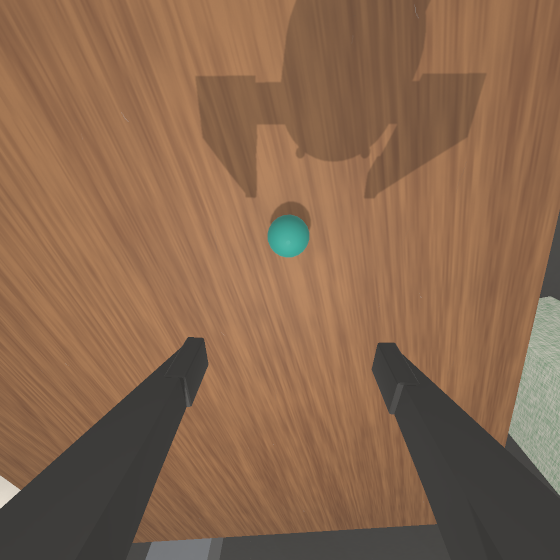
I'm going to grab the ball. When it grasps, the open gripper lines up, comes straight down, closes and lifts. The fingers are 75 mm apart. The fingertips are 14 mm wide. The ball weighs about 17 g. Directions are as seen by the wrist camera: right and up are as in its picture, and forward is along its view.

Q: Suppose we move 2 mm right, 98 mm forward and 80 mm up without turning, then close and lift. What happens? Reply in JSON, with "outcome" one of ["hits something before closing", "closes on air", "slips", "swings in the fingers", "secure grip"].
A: {"outcome": "secure grip"}

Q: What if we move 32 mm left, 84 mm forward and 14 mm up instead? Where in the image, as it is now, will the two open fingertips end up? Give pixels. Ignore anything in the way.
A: [199, 302] and [292, 304]

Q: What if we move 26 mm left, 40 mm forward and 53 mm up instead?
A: [185, 247] and [306, 249]

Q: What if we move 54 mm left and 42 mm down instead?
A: [88, 445] and [253, 452]

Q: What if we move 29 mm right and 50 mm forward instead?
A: [273, 328] and [387, 331]

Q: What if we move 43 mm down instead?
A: [206, 445] and [374, 452]

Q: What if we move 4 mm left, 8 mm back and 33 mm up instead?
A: [190, 277] and [371, 281]

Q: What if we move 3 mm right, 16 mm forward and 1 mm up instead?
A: [223, 340] and [368, 344]

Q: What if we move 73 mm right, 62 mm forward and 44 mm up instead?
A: [335, 263] and [442, 265]
